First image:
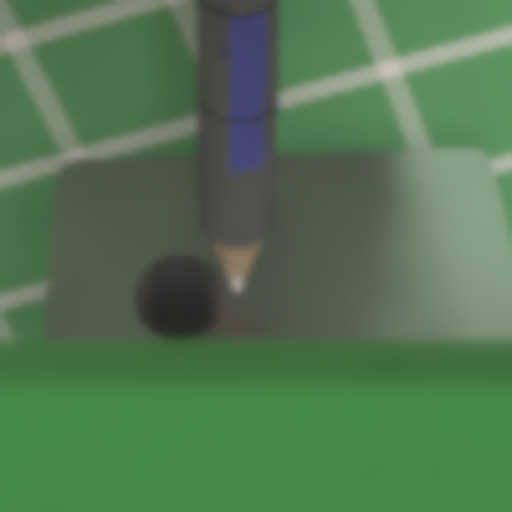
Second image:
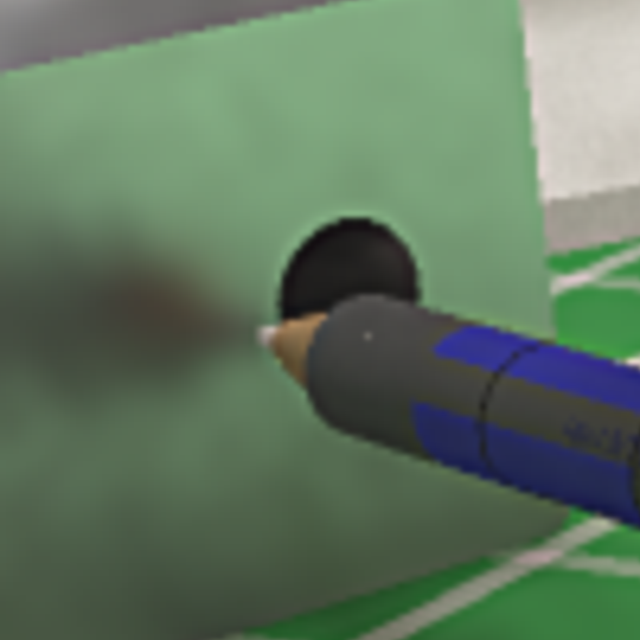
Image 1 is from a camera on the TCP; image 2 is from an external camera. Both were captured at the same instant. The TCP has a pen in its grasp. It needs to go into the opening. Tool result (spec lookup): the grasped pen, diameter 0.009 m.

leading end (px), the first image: [236, 287]
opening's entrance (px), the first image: [180, 296]
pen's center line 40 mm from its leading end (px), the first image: [238, 29]
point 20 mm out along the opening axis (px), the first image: [178, 173]
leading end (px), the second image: [263, 335]
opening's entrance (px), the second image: [349, 301]
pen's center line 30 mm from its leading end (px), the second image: [531, 415]
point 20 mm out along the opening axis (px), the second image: [525, 348]
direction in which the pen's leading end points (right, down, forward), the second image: [-0.65, -0.20, 0.73]
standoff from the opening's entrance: 0.2 mm
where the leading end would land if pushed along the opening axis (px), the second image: [262, 334]
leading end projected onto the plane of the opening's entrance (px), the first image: [236, 288]
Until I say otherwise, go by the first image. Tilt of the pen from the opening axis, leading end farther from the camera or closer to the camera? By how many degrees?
0°
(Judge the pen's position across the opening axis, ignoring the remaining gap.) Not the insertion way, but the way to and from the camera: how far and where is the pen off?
0.9 mm too far from the camera
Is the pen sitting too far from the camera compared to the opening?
Yes
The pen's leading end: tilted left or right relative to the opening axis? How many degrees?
0°
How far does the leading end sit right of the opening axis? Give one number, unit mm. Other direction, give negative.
6.8
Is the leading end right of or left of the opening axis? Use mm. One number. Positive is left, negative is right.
-6.8
